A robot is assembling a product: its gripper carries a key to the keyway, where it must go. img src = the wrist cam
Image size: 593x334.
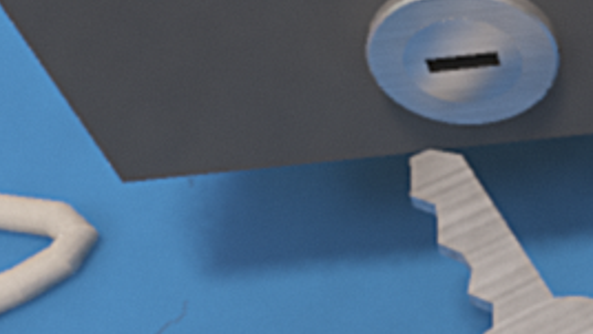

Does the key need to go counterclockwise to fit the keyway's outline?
Yes
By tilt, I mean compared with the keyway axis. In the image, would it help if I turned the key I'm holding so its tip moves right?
Yes
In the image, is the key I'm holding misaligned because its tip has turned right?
No
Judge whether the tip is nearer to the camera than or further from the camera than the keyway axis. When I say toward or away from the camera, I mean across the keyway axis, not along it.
Further
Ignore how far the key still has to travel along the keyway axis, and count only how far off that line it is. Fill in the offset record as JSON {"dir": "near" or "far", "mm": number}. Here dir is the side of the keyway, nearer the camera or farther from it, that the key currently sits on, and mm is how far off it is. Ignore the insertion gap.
{"dir": "far", "mm": 13.0}
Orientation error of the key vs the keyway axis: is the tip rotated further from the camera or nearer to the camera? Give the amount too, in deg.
Further, 8.1 deg
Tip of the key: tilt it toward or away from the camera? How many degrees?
Toward, 8.1°
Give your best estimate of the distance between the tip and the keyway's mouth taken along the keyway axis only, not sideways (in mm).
5.2 mm
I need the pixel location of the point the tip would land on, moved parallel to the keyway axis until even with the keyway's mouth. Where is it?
(425, 128)
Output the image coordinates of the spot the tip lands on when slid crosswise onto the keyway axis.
(460, 92)
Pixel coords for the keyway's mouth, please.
(463, 62)
